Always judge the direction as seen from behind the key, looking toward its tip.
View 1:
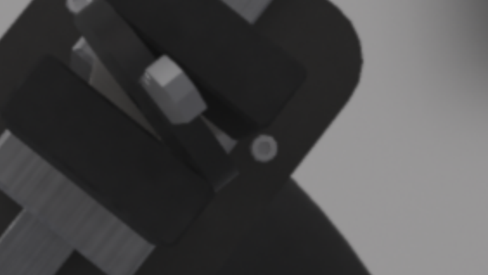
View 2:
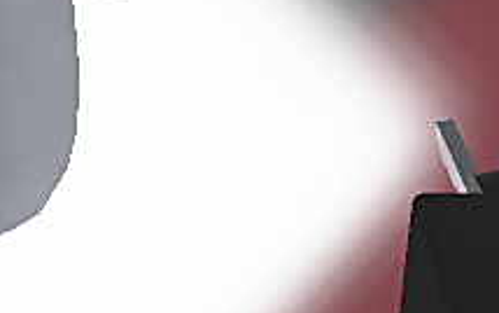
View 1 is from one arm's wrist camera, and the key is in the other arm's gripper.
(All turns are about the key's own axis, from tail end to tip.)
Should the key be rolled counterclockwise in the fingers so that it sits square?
no
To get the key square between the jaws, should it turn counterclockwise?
no
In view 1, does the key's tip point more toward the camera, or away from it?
toward
